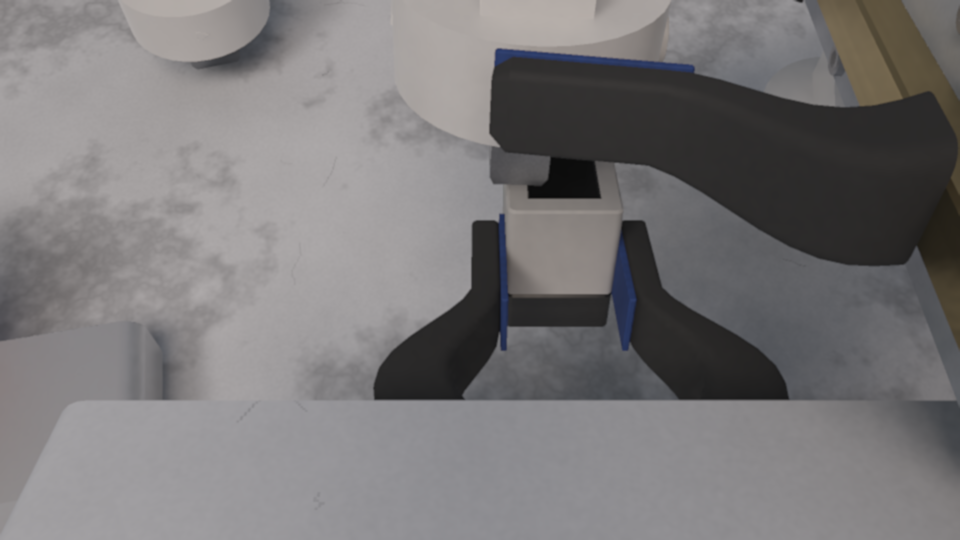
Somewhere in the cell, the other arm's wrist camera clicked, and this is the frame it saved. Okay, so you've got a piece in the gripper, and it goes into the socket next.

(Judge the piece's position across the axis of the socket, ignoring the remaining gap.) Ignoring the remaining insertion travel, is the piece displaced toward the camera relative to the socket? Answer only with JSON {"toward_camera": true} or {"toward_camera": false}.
{"toward_camera": true}

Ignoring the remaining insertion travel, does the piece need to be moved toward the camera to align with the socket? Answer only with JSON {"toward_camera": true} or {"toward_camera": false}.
{"toward_camera": false}

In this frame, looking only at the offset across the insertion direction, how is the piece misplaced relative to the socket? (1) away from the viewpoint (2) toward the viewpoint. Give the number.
2

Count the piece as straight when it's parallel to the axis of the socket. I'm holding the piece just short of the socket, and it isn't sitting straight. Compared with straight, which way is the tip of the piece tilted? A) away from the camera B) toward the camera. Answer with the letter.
A

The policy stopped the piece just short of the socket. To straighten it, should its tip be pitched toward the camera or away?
Its tip should be pitched toward the camera.

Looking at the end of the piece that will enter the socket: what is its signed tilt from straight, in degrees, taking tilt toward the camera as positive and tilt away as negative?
-1.9°

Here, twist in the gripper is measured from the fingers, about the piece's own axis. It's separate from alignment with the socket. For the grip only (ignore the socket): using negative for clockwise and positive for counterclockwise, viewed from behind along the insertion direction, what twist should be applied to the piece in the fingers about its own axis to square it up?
-7.8°

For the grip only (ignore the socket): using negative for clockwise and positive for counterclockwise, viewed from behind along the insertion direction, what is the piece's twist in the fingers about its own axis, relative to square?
7.8°

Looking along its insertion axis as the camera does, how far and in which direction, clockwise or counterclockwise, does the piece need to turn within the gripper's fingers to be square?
It needs to turn 7.8° clockwise in the fingers.

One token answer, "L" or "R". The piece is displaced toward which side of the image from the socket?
L

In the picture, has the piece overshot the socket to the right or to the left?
It has overshot to the left.

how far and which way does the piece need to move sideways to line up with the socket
7 mm right

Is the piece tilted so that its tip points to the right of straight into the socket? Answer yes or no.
no

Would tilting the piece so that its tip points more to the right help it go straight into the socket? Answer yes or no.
yes

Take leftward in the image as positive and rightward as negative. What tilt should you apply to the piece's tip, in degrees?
-2.3°
